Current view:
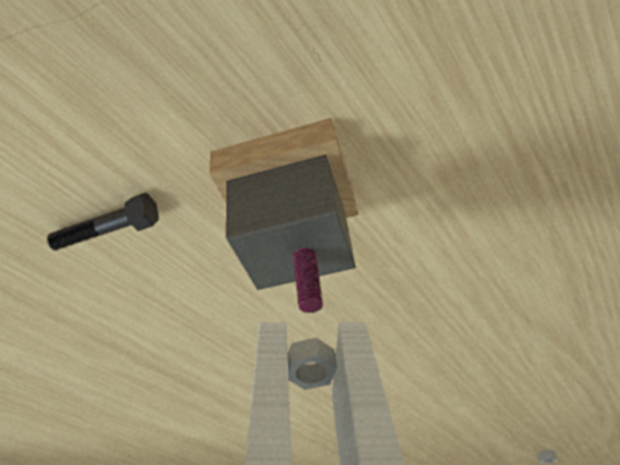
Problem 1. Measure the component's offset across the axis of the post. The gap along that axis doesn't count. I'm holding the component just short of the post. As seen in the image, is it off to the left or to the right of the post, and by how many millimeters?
To the left, 1.4 mm
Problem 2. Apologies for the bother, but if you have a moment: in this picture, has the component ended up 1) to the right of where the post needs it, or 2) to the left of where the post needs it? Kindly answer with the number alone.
2
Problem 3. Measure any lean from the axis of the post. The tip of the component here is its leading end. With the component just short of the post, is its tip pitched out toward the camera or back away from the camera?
Back away from the camera
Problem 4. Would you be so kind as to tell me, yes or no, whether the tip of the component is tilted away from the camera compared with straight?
Yes
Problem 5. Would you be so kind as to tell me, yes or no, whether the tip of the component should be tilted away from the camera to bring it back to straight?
No
